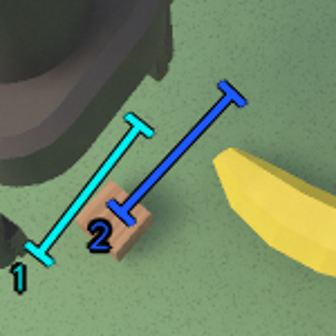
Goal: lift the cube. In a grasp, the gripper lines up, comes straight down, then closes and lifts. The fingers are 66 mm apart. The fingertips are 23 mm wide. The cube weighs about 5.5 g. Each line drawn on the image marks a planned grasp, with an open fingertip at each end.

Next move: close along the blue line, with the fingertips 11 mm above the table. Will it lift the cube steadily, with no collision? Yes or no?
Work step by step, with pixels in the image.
Open fingertips: [121, 212] and [232, 93]
Way in: a finger hits the cube at [99, 191].
Answer: No
